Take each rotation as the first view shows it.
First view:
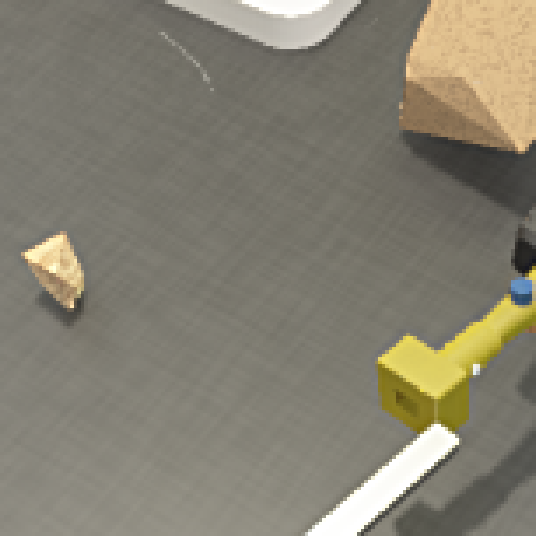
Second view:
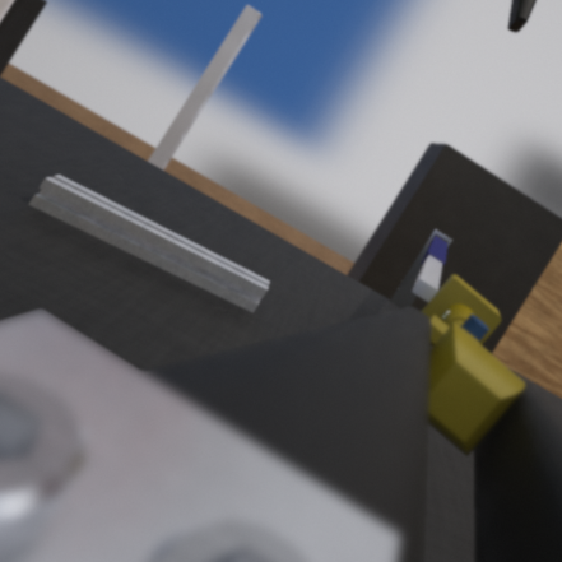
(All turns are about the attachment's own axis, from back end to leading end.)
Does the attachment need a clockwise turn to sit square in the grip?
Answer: Yes

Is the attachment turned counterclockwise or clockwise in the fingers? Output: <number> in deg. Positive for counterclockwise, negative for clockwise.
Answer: 8
